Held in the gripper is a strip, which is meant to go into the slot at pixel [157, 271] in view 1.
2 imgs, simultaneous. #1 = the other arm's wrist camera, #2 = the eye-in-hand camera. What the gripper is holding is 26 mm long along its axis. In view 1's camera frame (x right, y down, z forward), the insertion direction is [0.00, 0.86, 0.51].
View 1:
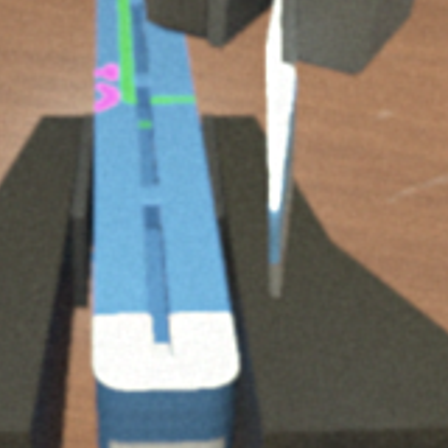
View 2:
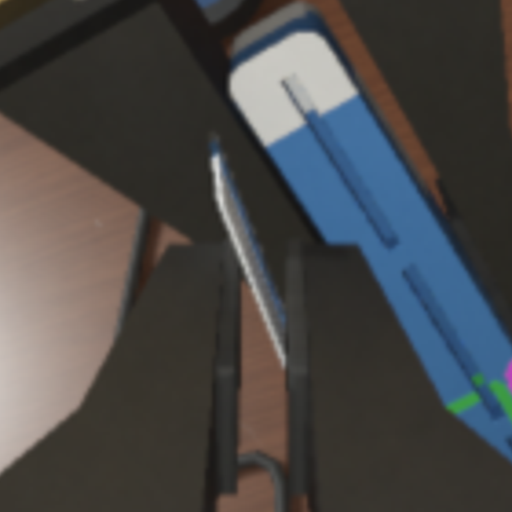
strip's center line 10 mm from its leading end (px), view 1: (283, 135)
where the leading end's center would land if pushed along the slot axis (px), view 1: (279, 279)
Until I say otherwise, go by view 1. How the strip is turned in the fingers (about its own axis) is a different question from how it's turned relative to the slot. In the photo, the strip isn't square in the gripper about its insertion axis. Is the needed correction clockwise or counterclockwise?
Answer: Clockwise
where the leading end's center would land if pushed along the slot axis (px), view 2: (249, 201)
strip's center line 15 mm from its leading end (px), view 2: (256, 270)
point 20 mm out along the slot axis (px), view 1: (158, 110)
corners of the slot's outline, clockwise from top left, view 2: (280, 83), (293, 75), (400, 245), (388, 252)
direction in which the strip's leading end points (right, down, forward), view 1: [0.07, 0.86, 0.51]
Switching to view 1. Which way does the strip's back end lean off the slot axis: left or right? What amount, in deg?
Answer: left, 4.2 deg
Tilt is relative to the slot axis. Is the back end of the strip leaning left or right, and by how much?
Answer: Left, 4.2°
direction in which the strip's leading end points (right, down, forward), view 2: [-0.10, -0.43, 0.90]
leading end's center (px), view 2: (248, 225)
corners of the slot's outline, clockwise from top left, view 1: (143, 201), (159, 201), (173, 354), (153, 355)
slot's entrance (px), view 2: (342, 166)
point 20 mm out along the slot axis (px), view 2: (351, 224)
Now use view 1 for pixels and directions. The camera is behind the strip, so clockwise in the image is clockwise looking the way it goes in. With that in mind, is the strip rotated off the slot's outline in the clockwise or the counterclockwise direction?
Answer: It's rotated off in the clockwise direction.
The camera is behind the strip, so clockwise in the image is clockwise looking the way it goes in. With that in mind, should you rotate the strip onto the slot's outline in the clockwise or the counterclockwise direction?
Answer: Rotate it in the counterclockwise direction.
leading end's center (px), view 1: (284, 218)
